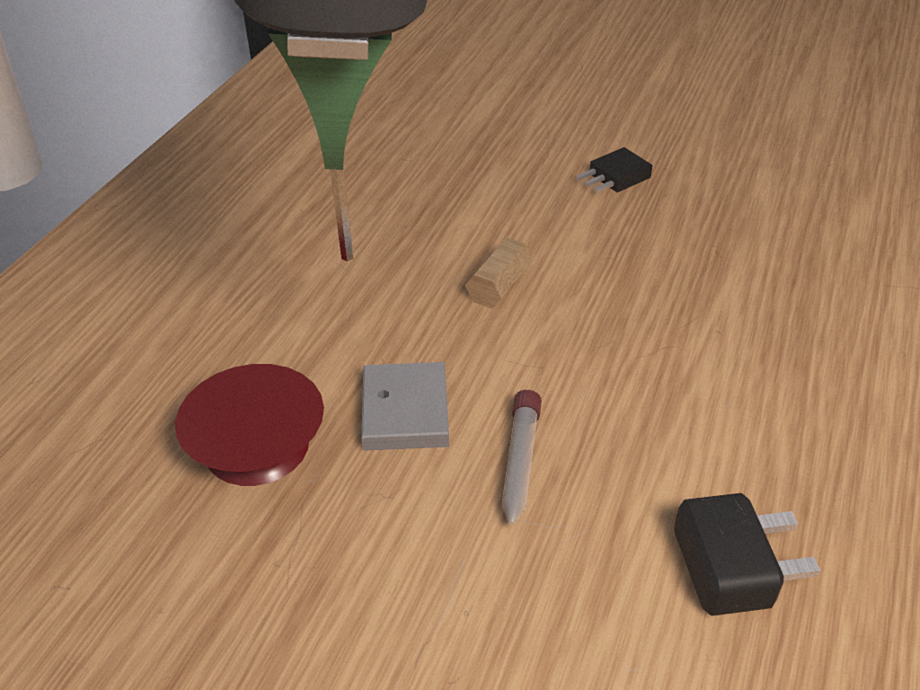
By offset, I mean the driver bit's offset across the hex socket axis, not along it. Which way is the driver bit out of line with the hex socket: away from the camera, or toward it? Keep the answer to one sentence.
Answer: It is out of line away from the camera.
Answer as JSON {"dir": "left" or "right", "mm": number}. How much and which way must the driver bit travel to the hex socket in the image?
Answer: {"dir": "right", "mm": 9.8}
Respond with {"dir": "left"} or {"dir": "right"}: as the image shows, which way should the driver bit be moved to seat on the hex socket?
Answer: {"dir": "right"}
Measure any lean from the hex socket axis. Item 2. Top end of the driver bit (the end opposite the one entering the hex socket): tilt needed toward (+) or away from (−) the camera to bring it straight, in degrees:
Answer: -8°
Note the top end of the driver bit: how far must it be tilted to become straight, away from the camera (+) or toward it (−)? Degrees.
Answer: 8°
